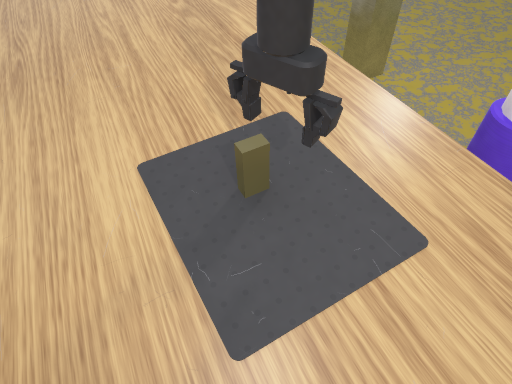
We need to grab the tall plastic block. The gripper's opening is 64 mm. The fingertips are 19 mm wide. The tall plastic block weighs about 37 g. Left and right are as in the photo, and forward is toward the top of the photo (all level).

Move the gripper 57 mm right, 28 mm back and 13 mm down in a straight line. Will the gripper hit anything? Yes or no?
No
